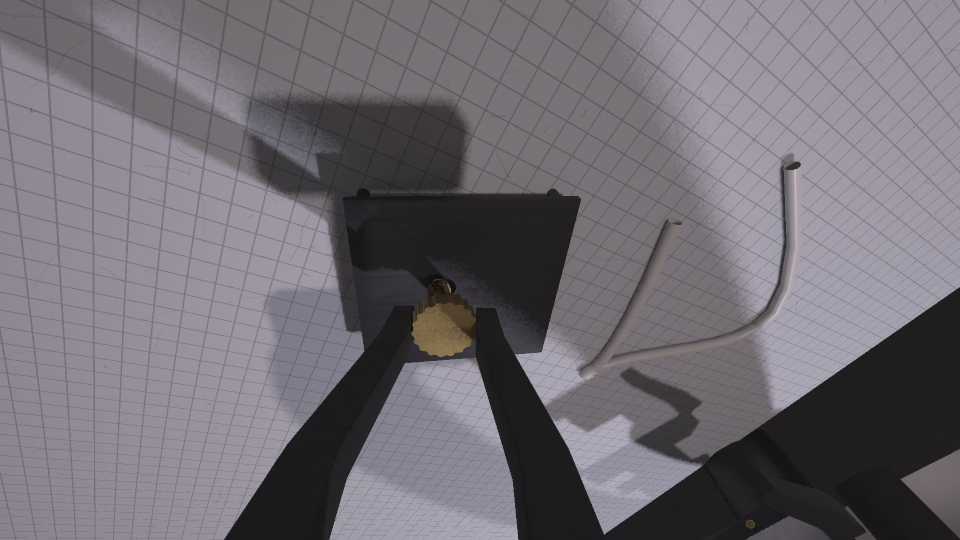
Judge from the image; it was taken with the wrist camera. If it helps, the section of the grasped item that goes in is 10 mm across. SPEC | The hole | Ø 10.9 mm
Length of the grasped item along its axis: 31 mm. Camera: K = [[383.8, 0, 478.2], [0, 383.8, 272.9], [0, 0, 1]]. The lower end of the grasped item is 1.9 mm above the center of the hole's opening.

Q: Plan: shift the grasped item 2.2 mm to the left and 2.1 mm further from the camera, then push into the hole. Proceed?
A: Not yet. That move goes the wrong way. Tilt the grasped item's back end 9 deg further from the camera, pivoting on its leading end. Shift the grasped item 2.2 mm to the right and 2.1 mm further from the camera. Then push it straight in.

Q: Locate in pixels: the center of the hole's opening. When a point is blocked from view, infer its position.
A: (443, 288)

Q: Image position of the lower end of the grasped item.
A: (438, 288)

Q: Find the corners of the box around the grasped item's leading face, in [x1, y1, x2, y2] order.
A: [427, 278, 449, 297]

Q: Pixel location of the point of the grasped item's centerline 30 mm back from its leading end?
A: (444, 328)

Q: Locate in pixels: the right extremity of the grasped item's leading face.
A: (449, 286)

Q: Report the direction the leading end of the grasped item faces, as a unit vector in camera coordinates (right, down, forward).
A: [-0.17, -0.46, 0.87]

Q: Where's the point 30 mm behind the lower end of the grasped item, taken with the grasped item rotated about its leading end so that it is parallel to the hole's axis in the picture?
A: (445, 338)

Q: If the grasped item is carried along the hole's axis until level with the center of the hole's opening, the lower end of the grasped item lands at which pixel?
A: (438, 285)
